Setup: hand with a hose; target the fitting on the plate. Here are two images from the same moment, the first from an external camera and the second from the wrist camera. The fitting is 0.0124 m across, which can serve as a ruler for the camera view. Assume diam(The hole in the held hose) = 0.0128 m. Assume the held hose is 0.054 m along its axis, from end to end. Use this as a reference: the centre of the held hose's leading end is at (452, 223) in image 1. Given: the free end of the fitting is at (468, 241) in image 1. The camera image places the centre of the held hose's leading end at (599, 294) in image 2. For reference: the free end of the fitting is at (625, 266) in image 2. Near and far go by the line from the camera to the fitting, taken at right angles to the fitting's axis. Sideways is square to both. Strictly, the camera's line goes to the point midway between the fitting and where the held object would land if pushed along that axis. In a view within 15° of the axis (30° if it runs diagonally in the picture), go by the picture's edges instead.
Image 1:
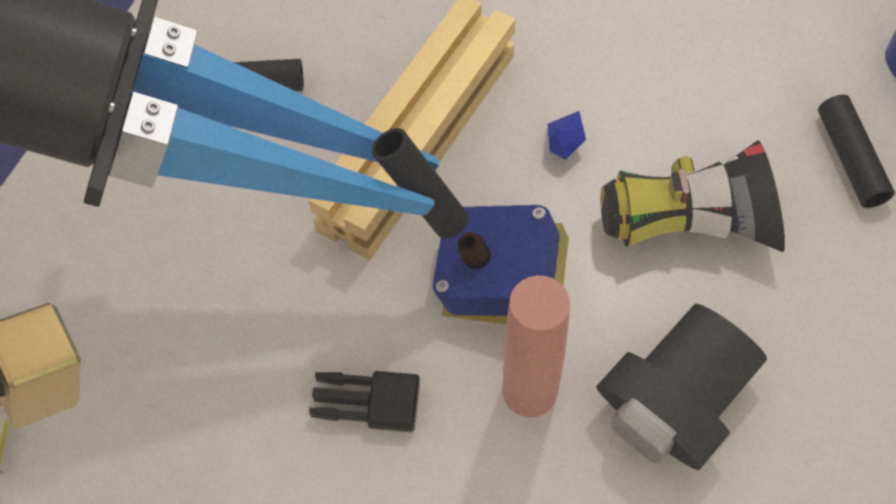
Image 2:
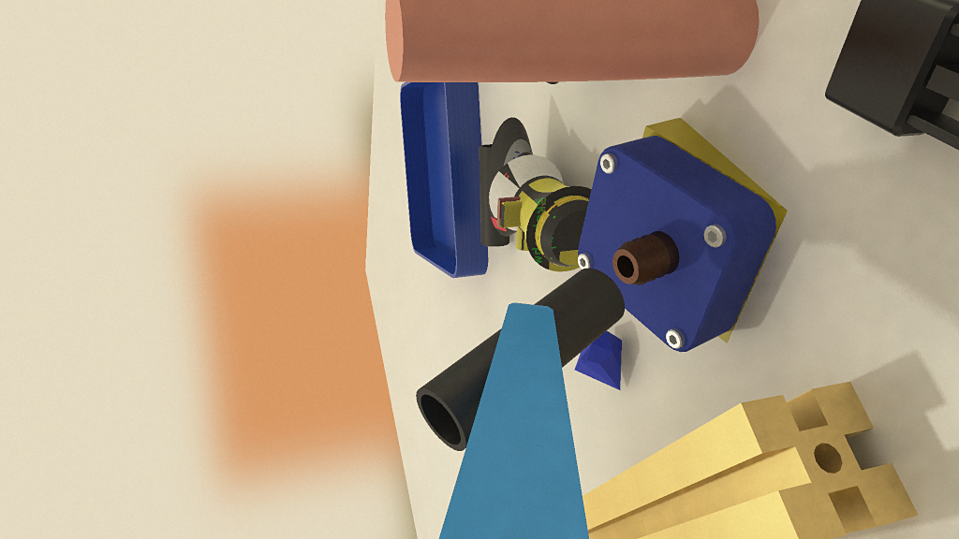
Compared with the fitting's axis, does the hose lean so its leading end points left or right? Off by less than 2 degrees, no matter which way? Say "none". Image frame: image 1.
Right

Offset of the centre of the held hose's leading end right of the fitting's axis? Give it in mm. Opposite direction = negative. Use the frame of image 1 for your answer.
-2.0

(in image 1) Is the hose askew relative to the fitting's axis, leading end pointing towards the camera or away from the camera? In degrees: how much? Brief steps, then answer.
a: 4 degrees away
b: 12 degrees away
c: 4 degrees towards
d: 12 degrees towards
Leading end at (452, 223)
50 mm back along its center line: (394, 150)
If it were straight, that would be at (413, 160)
The difference has a component of 20.1 px away from the camera
At about 1.98 px/mm, that's 20.1 / 1.98 = 10.2 mm
Its tail end leans asin(10.2 / 50) = 12° that way, so its leading end points towards the camera
Answer: d

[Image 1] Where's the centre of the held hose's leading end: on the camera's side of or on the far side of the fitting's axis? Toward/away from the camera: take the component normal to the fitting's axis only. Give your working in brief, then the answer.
Image 1: leading end at (452, 223), fitting at (468, 241)
Image 2: leading end at (599, 294), fitting at (625, 266)
Let g be the gap along the axis, d the offset away from image 1's camera, and s the offset to the right in image 1
s ≈ -2.0 mm
In image 1 it looks 10.1 mm out along the axis: 0.56 g + 0.83 d = 10.1
In image 2 it looks 4.4 mm across the axis (down is positive): 0.97 d - 0.25 s = 4.4
Solving: g = 12.1 mm, d = 4.0 mm
Answer: Far side
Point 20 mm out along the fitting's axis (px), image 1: (454, 218)
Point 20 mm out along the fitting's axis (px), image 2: (567, 288)
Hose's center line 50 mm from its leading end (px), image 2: (455, 407)
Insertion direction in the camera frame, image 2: [0.83, -0.28, 0.48]
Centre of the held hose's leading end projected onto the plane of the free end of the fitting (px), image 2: (633, 281)
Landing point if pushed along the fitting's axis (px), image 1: (460, 237)
